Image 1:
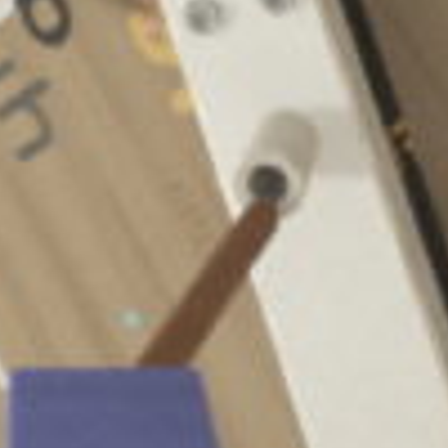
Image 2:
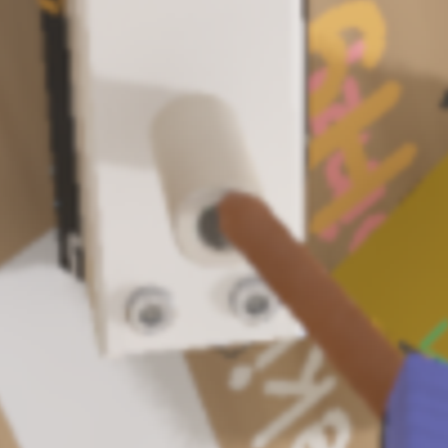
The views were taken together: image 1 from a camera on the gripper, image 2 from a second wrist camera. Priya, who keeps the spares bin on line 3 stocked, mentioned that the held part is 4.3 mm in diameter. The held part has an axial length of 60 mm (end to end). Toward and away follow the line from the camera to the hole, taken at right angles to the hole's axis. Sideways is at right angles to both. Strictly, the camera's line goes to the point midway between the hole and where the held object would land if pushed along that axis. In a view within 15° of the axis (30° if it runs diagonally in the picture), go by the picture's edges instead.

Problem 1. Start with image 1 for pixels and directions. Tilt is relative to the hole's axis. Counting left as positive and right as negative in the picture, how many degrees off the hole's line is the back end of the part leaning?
6°
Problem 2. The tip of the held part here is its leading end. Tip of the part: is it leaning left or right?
Right.
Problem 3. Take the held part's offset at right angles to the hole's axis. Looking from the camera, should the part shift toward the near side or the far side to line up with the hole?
Near side
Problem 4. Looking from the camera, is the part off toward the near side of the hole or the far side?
Far side
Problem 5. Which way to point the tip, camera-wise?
Away from the camera.
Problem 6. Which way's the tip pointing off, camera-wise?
Toward the camera.
